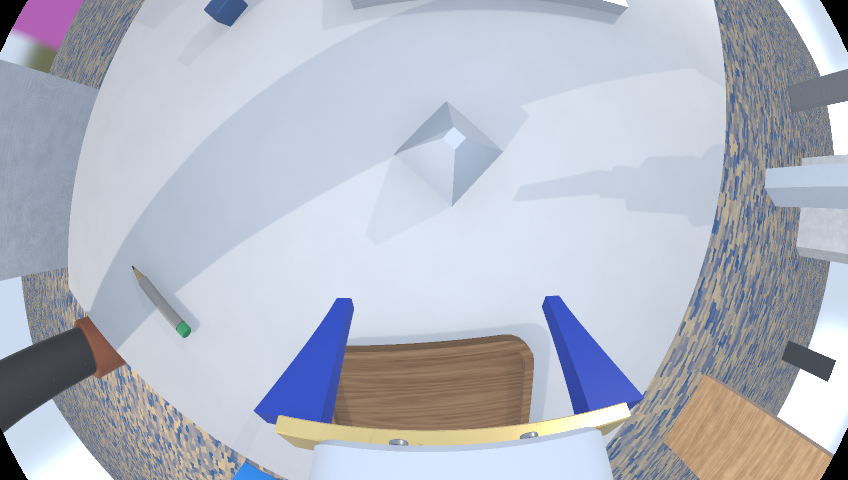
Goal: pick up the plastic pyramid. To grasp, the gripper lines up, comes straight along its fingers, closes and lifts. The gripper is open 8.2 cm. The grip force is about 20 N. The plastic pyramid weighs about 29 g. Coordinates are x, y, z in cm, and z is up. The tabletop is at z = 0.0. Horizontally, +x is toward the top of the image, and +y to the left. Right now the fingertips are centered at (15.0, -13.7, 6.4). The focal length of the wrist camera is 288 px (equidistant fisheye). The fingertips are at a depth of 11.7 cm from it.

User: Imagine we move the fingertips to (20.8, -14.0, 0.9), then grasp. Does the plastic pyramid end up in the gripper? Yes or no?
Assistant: No
